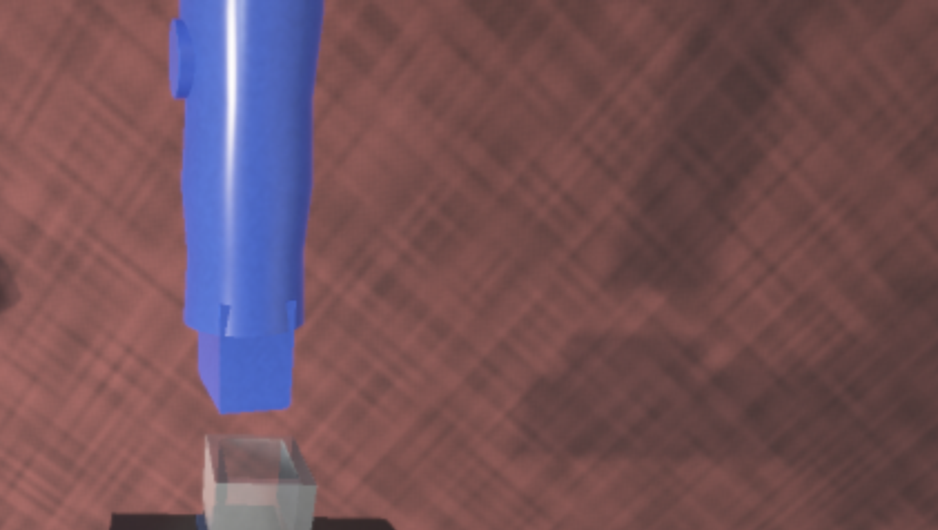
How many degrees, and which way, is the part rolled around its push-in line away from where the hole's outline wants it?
7° counterclockwise.
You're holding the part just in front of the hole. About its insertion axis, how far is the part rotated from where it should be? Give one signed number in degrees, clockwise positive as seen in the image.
-7°
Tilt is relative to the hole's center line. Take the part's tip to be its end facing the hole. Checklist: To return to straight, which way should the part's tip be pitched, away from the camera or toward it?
The tip should be pitched 3° toward the camera.
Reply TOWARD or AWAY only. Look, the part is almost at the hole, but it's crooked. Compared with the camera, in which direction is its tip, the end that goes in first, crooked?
AWAY
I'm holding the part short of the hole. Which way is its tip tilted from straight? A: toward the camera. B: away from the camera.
B
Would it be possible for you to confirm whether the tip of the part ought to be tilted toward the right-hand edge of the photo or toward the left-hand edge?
It ought to be tilted toward the left-hand edge.
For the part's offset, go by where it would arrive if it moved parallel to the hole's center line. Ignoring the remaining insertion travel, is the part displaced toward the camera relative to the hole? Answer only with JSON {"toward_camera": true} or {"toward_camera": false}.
{"toward_camera": true}
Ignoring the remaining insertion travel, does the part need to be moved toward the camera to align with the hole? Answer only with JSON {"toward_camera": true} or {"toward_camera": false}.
{"toward_camera": false}
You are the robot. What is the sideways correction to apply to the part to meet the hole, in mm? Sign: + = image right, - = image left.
+2.4 mm
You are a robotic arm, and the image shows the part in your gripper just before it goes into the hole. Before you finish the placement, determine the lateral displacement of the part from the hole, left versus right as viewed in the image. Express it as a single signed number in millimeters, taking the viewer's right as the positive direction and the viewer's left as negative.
-2.4 mm
